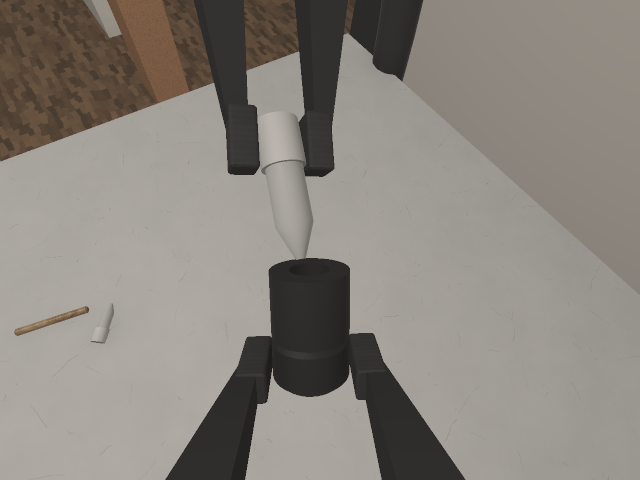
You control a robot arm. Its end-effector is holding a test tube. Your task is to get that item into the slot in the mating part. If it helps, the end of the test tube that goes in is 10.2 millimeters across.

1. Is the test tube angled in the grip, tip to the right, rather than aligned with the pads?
yes
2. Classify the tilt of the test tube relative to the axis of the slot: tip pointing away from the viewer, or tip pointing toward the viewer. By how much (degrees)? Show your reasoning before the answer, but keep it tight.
If it were straight, the test tube would be seen about 74° from end-on
It's seen about 93° from end-on
Its rear end leans 93 - 74 = 19° away from the viewer, so its tip points toward the viewer
Final answer: 19° toward
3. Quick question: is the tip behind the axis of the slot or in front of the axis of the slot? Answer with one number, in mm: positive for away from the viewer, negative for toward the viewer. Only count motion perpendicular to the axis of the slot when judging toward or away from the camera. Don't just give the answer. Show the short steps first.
Tip at (300, 259), slot at (309, 269)
Gap along the axis ≈ 2.4 mm
Pushed straight in, it lands at (301, 268)
Its miss has a component of 1.1 px away from the viewer
Scale that way ≈ 1.17 px/mm
Offset = 1.1 / 1.17 = 0.9 mm
Final answer: 0.9
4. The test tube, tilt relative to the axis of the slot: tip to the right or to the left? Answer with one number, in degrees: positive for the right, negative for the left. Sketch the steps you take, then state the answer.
Tip at (300, 259)
30 mm back along its center line: (280, 148)
If it were straight, that would be at (298, 138)
The difference has a component of 19.3 px to the left
At about 3.95 px/mm, that's 19.3 / 3.95 = 4.9 mm
Its rear end leans asin(4.9 / 30) = 9° that way, so its tip points to the right
Final answer: 9
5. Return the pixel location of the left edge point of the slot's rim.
(288, 269)
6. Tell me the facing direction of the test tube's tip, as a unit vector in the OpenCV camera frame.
[0.19, 0.98, -0.11]
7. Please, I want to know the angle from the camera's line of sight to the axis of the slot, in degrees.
72
